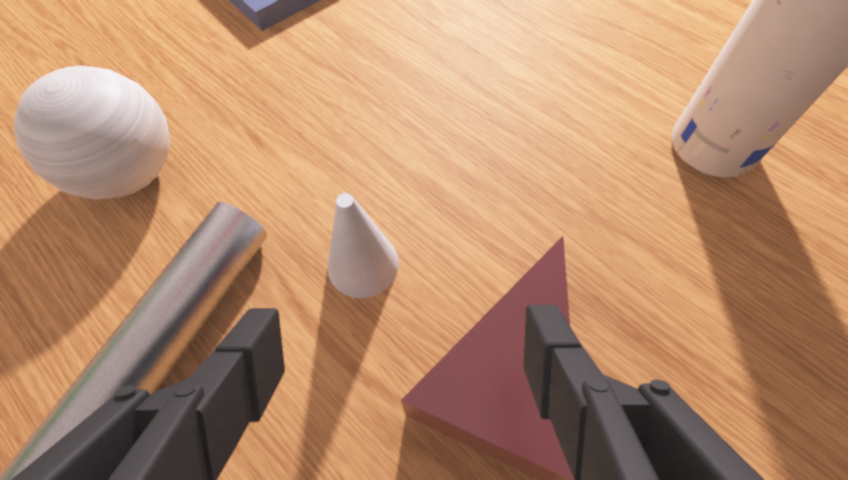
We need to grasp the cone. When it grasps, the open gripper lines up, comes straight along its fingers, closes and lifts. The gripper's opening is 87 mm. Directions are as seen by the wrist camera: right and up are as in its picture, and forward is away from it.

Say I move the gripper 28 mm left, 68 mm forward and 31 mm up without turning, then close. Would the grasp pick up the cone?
Yes
